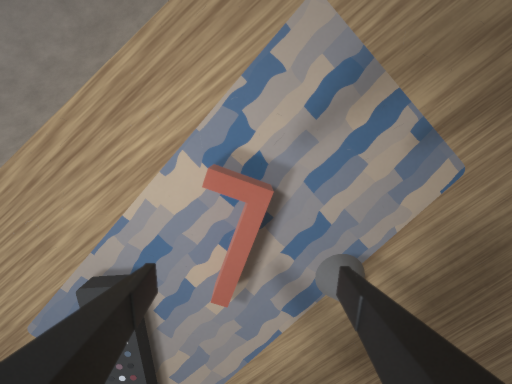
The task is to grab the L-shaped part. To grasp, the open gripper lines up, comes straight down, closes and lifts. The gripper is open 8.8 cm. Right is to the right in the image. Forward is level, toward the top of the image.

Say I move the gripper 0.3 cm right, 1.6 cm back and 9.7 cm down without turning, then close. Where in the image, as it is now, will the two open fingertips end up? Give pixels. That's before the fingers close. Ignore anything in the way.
(205, 229) and (300, 231)

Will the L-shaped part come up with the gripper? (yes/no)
yes
